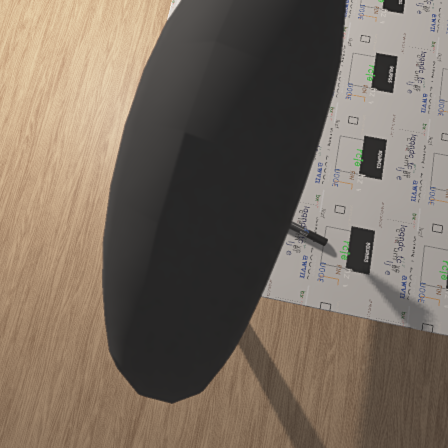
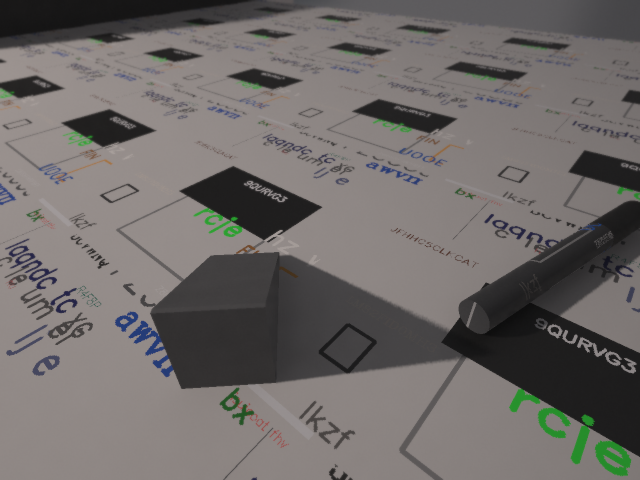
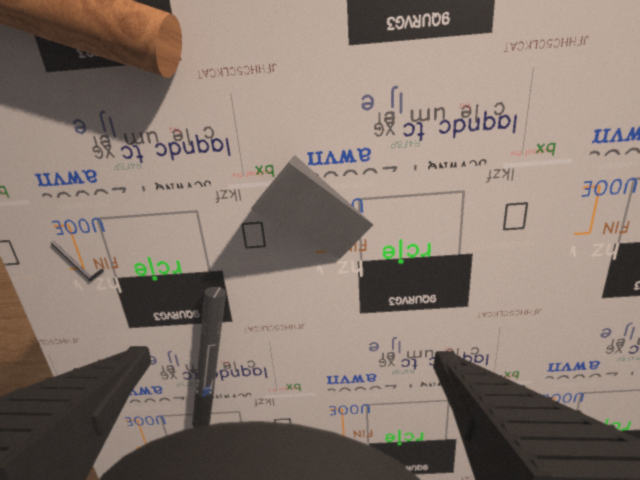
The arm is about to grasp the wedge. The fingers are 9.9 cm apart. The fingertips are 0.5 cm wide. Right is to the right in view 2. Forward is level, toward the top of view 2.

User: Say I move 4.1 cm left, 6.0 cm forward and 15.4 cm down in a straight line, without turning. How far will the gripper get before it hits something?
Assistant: About 14.2 cm
